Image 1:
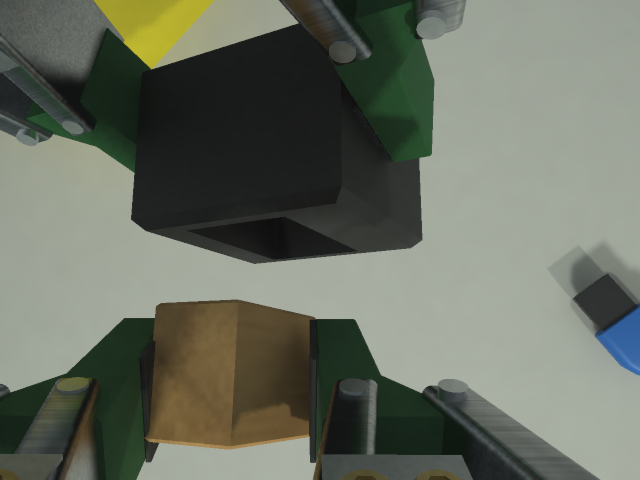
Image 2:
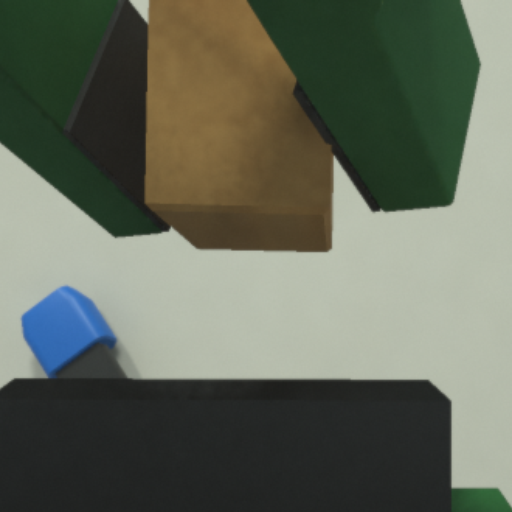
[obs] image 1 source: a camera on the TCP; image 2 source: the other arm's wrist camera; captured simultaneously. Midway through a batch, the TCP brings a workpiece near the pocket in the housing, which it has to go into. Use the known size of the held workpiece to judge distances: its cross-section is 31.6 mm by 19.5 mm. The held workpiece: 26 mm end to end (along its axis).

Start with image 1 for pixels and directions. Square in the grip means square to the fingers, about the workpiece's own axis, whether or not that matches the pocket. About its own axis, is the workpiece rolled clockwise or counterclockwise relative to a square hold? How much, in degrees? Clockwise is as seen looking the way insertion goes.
29° counterclockwise
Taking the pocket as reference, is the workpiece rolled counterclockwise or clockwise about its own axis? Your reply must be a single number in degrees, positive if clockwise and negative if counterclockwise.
0
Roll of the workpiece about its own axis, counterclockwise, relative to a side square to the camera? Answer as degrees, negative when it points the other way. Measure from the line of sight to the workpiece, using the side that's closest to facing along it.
34
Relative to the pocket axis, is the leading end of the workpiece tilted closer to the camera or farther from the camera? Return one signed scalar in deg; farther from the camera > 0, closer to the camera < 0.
0
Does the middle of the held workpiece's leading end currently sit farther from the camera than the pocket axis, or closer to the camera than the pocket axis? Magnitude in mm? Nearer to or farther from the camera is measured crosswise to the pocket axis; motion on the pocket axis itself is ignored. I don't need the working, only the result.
11.7 mm closer
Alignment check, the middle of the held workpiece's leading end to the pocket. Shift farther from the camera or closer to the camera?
Farther
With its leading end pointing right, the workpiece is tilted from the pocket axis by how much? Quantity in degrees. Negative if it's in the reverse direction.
1
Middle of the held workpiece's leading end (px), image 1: [242, 310]
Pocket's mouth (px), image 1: [278, 241]
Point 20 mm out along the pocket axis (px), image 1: [277, 325]
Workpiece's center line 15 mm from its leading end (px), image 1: [239, 382]
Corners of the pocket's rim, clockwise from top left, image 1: [185, 230], [284, 216], [358, 251], [273, 259]
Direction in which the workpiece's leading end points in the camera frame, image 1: [0.03, -0.97, 0.23]
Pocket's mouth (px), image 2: [259, 380]
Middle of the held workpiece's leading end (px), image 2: [251, 234]
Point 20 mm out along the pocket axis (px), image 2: [260, 235]
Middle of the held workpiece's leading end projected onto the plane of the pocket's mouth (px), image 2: [251, 379]
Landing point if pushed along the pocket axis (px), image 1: [245, 228]
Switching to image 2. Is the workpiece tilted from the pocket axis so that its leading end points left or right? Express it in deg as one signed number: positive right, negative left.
-1
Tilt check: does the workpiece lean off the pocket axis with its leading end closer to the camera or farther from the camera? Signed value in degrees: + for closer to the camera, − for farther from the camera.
-1
